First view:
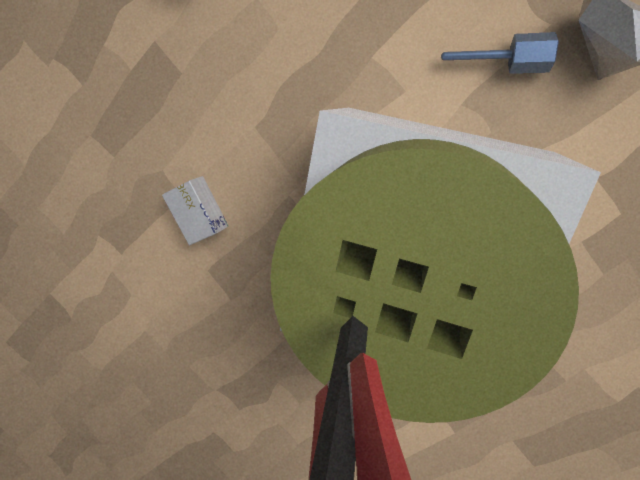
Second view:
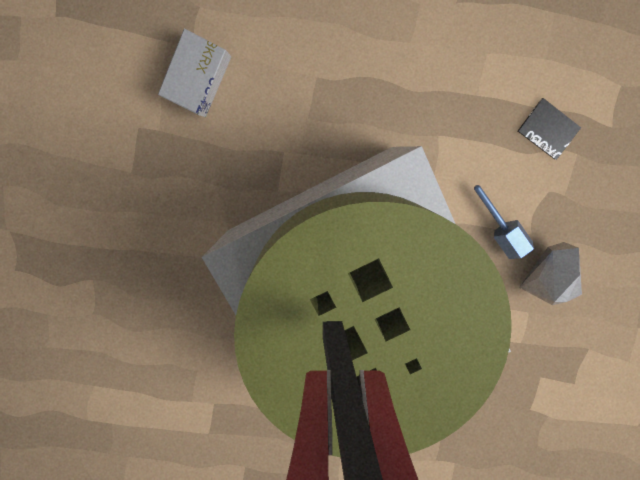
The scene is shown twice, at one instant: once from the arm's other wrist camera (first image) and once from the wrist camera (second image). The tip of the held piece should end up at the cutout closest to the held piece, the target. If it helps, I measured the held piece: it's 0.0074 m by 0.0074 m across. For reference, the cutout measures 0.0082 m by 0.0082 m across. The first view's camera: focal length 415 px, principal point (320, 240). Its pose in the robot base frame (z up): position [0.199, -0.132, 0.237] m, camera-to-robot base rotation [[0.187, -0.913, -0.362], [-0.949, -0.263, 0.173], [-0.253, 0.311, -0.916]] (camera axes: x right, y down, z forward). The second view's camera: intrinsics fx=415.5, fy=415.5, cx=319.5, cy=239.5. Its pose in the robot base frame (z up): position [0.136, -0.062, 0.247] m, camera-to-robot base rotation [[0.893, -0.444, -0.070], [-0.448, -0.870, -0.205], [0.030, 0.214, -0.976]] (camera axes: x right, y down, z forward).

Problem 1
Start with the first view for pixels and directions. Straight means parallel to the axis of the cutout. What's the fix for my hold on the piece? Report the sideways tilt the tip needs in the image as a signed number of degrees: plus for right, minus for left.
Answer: 6°
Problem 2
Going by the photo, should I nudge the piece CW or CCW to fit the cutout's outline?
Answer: Nudge it 27° CCW.
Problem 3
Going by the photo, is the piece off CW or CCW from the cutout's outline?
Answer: It's off 27° CW.
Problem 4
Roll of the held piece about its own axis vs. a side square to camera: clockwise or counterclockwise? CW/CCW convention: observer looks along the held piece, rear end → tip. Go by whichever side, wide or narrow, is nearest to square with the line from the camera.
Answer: Clockwise
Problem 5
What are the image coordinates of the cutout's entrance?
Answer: (344, 307)
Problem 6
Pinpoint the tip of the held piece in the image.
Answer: (354, 326)
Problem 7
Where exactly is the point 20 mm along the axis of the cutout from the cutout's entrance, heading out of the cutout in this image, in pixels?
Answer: (333, 332)
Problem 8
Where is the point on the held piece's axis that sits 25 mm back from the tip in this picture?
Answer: (348, 367)
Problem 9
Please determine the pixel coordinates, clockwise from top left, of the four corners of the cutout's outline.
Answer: (337, 295), (356, 301), (352, 318), (333, 313)
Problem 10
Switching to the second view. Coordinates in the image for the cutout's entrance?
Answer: (323, 303)
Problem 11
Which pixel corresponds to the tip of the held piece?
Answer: (332, 329)
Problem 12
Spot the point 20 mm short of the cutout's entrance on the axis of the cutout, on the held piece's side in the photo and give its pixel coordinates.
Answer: (325, 323)
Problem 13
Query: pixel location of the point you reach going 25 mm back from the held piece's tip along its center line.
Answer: (340, 368)
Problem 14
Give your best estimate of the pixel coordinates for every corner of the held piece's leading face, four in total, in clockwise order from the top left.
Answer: (322, 320), (342, 320), (341, 337), (322, 338)
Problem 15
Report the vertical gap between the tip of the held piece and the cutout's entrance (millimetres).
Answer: 12.4
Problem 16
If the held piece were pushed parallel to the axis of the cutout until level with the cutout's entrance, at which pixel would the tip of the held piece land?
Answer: (330, 316)
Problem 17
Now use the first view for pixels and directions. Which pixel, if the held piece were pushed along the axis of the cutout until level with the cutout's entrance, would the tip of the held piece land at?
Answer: (359, 311)
